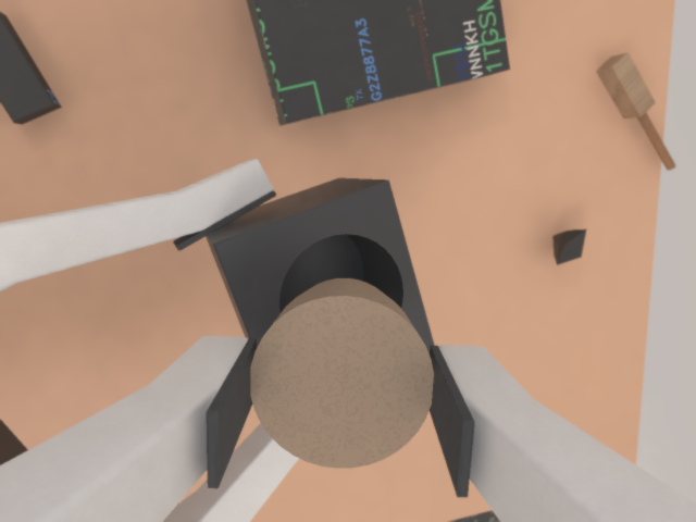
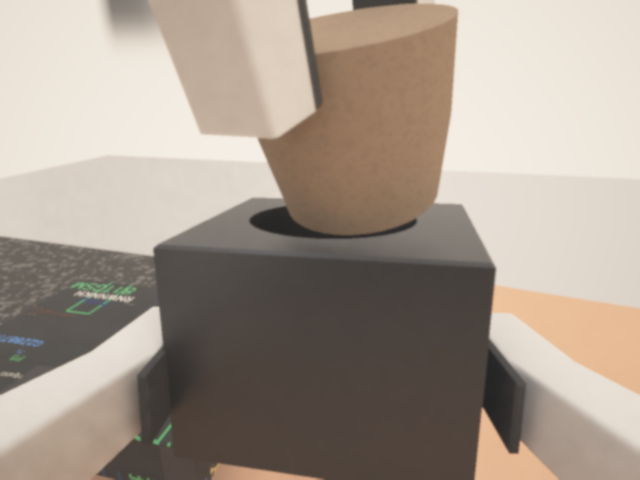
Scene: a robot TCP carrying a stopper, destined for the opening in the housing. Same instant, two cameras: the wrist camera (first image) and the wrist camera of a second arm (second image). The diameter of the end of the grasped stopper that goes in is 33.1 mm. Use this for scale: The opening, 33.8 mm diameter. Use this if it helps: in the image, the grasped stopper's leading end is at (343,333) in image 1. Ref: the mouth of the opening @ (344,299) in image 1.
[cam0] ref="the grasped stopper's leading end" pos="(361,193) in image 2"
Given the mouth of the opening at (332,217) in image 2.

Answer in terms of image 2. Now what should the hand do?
Swing the stopper's rear end 8° to the right and 18° further from the camera, pivoting on its leading end. Move the stopper 5.5 mm to the left and 5.0 mm further from the camera. Then guide it straight in.
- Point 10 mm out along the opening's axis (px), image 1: (357,309)
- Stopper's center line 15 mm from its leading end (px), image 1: (342,356)
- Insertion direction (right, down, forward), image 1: [-0.34, -0.17, 0.93]
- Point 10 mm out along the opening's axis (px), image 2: (332,168)
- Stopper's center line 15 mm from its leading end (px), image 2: (351,116)
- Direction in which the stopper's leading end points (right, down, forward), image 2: [0.16, 0.83, 0.54]
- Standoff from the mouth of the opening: 5.8 mm
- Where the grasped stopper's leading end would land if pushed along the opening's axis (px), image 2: (360,223)
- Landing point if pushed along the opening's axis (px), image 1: (336,326)
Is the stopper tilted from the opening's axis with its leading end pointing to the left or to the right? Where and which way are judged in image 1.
Right
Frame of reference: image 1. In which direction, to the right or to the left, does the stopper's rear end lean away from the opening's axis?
Left
